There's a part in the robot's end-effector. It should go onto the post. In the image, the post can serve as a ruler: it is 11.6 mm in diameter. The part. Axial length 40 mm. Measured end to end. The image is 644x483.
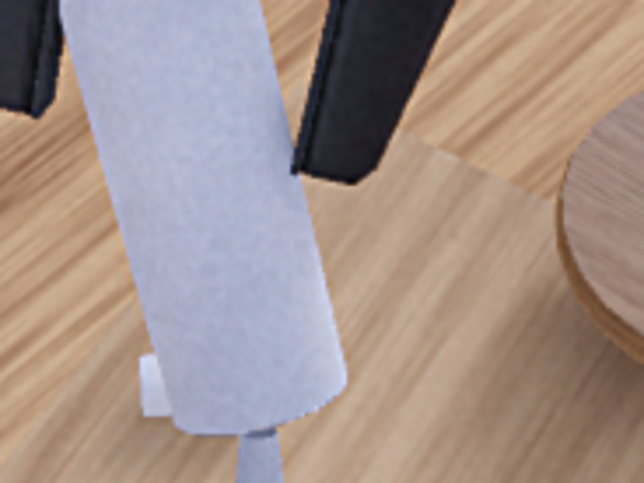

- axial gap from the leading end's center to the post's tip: 3 mm
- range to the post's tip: 15.1 cm
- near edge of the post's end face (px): (259, 438)
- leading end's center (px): (260, 400)
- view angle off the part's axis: 71°

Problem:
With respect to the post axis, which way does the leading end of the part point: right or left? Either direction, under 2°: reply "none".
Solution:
right
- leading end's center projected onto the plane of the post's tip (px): (260, 425)
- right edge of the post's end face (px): (277, 431)
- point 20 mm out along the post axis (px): (257, 222)
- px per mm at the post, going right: 10.7
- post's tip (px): (258, 431)

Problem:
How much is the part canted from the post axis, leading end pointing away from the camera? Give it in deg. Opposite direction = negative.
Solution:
-2

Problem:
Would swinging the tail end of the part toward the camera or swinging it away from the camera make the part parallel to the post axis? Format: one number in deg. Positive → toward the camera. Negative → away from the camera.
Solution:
2
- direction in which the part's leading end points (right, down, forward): [0.27, 0.88, 0.38]

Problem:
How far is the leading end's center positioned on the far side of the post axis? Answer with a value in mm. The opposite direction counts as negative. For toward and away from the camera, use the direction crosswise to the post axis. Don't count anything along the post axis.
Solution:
2
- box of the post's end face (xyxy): [240, 424, 277, 438]
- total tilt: 13°
